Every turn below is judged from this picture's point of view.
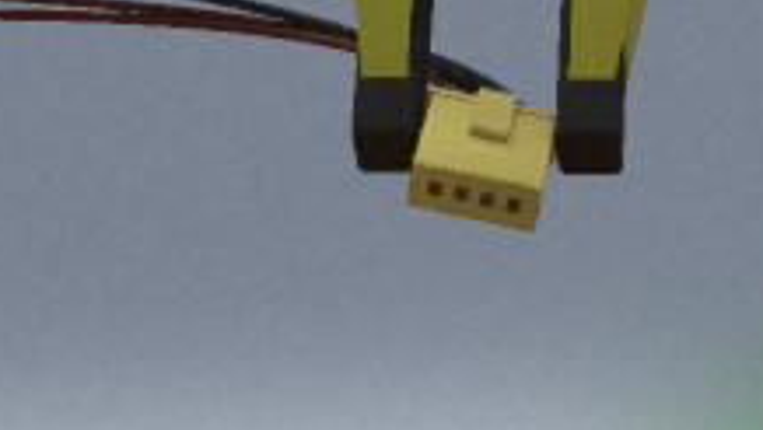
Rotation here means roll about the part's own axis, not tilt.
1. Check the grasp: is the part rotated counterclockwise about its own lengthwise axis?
No

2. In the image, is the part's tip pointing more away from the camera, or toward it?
Toward
